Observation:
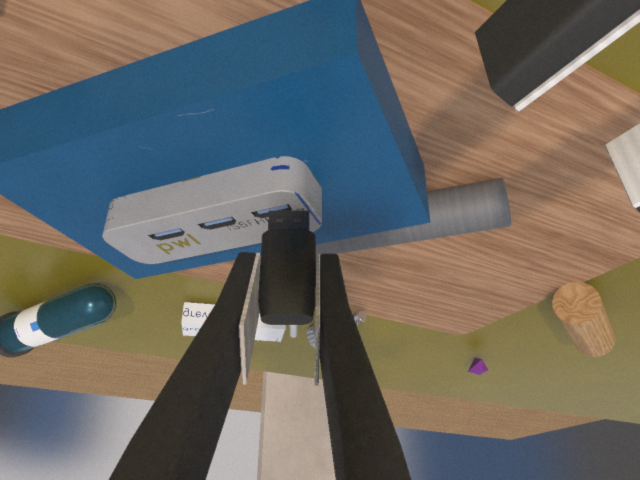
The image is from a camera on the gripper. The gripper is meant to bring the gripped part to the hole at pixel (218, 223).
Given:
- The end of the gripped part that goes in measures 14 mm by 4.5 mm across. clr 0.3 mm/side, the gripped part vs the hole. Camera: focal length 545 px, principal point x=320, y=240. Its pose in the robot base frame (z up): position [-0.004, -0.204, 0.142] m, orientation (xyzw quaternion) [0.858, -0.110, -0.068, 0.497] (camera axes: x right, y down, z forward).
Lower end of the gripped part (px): x=289, y=213
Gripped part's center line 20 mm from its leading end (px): x=288, y=264
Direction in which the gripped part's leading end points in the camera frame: [-0.01, -0.85, 0.52]
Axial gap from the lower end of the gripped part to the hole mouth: 0.1 cm
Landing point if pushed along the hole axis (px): x=289, y=211
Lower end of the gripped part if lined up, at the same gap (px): x=217, y=226

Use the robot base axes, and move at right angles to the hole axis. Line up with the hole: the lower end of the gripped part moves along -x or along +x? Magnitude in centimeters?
2.8 cm -x

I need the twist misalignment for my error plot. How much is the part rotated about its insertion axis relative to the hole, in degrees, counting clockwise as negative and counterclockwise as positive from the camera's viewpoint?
-23°

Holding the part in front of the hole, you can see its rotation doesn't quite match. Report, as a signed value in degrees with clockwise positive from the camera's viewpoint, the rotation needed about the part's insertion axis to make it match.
-23 degrees

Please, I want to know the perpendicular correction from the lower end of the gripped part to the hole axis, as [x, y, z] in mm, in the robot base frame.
[-27.6, -1.8, 0.0]

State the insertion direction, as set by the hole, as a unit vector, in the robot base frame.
[0.00, 0.00, -1.00]

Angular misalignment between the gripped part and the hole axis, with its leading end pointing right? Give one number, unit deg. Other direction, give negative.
-1

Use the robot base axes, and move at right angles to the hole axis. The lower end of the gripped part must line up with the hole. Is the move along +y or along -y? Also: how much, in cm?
0.2 cm -y

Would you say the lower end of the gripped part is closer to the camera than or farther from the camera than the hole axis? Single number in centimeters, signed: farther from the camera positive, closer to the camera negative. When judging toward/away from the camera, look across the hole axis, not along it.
-1.3

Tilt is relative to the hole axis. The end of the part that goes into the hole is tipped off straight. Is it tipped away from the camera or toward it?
away

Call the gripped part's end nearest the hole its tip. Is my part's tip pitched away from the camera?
Yes.

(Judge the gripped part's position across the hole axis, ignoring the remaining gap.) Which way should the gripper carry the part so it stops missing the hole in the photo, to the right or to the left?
It should carry it to the left.
